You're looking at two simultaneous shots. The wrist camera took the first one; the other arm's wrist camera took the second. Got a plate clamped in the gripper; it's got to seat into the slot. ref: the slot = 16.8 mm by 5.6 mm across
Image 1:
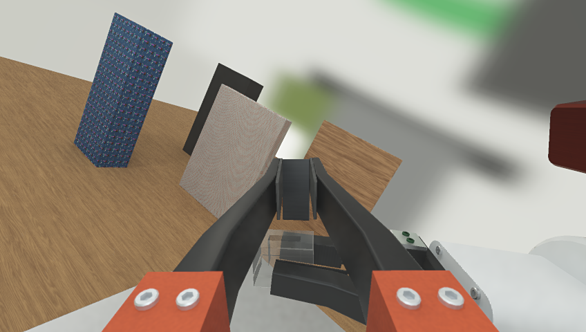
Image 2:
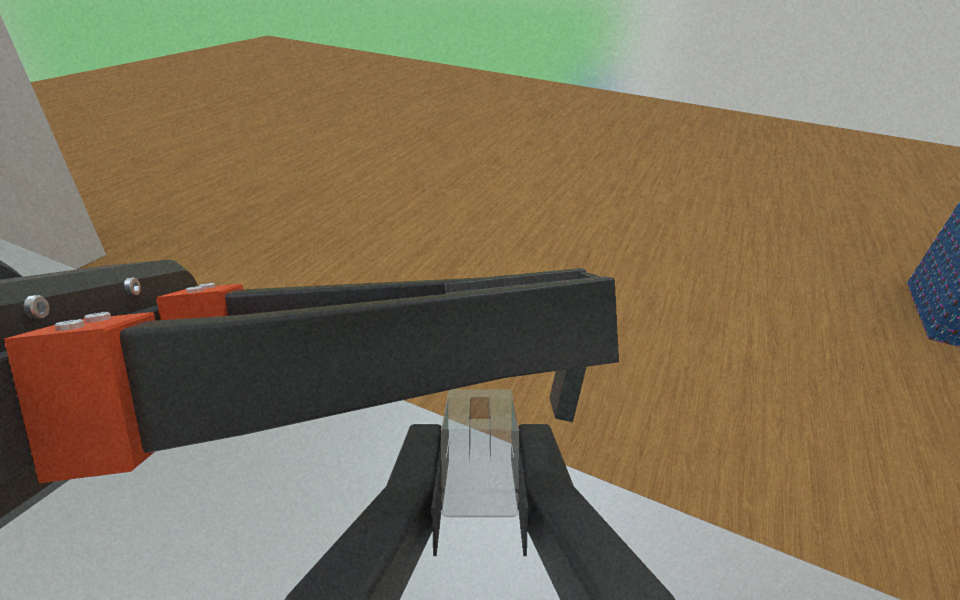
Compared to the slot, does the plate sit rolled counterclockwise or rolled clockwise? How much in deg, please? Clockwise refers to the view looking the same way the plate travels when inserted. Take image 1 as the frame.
clockwise, 3°
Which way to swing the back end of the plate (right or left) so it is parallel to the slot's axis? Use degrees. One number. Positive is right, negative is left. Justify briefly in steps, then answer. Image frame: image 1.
Tip at (296, 219)
30 mm back along its center line: (296, 169)
If it were straight, that would be at (295, 171)
The difference has a component of 0.7 px right
At about 1.7 px/mm, that's 0.7 / 1.7 = 0.4 mm
Its back end leans asin(0.4 / 30) = 1° that way, so its tip points left
=> -1
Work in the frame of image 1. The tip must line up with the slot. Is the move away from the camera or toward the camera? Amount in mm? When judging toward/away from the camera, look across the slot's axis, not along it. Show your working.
Image 1: tip at (296, 219), slot at (284, 238)
Image 2: tip at (560, 409), slot at (479, 407)
Let g be the gap along the axis, d the offset away from image 1's camera, and s the offset to the right in image 1
s ≈ 6.7 mm
In image 1 it looks 10.8 mm out along the axis: 0.87 g + 0.49 d - 0.01 s = 10.8
In image 2 it looks 21.2 mm across the axis (right is positive): 0.99 d + 0.11 s = 21.2
Solving: g = 0.8 mm, d = 20.7 mm
=> toward, 20.7 mm
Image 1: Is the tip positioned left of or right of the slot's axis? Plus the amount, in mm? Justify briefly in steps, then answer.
Tip at (296, 219), slot at (284, 238)
Gap along the axis ≈ 0.9 mm
Pushed straight in, it lands at (296, 220)
Its miss has a component of 11.9 px right
Scale that way ≈ 1.77 px/mm
Offset = 11.9 / 1.77 = 6.7 mm
=> right, 6.7 mm
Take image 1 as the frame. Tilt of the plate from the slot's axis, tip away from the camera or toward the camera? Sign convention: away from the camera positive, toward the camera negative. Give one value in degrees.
-12
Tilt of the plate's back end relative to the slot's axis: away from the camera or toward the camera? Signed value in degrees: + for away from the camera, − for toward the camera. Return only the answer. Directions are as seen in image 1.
12
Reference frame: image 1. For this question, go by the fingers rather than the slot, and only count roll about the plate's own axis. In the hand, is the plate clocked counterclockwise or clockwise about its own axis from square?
clockwise
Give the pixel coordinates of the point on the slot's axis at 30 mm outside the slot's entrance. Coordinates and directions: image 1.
(283, 183)
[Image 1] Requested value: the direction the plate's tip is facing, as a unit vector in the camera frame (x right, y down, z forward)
[0.00, 1.00, 0.03]
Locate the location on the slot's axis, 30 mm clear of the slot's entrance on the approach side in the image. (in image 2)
(479, 298)
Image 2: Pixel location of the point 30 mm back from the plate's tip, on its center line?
(586, 299)
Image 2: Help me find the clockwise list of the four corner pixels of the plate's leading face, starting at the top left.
(549, 398), (565, 401), (573, 422), (554, 418)
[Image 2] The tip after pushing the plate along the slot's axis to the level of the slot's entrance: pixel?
(560, 413)
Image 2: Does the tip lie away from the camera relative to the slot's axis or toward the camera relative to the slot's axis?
toward
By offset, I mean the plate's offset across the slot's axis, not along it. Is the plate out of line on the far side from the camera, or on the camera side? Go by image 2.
On the camera side, 2.7 mm.
